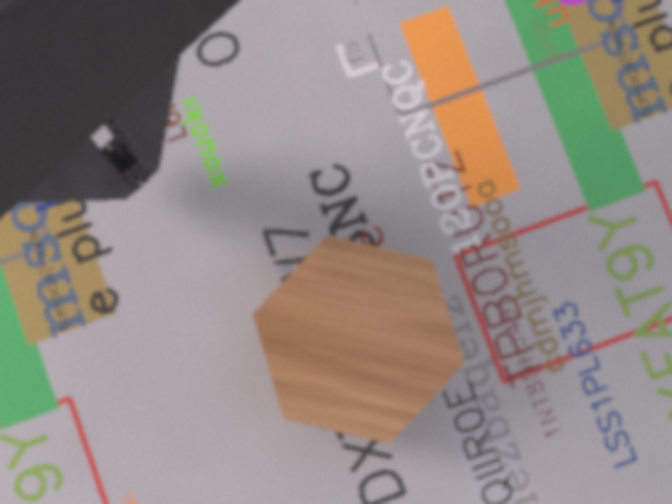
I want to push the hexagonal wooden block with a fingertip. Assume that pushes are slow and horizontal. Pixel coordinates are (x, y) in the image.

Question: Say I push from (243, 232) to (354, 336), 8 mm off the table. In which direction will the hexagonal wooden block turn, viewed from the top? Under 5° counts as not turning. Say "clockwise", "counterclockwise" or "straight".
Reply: straight
